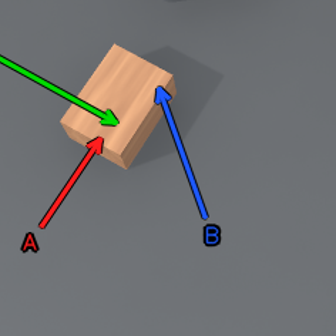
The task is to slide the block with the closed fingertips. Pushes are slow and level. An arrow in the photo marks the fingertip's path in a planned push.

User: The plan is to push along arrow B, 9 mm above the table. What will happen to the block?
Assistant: It slides, and turns counterclockwise by about 30° (seen from above).
